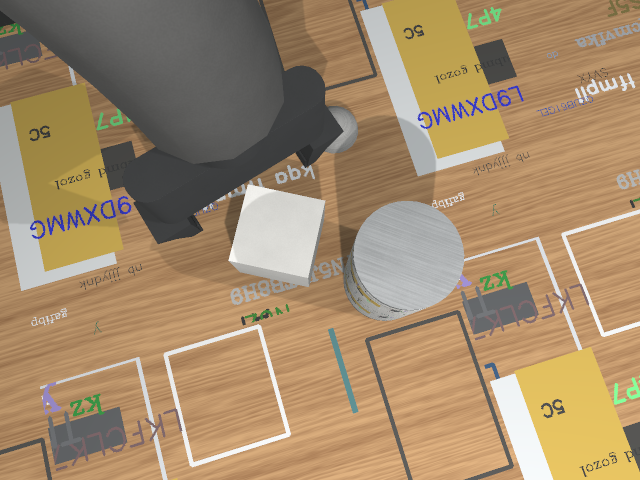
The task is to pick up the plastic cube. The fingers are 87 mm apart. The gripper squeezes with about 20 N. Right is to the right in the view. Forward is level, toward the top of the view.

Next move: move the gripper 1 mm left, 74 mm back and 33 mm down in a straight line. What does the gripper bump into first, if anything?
The plastic cube
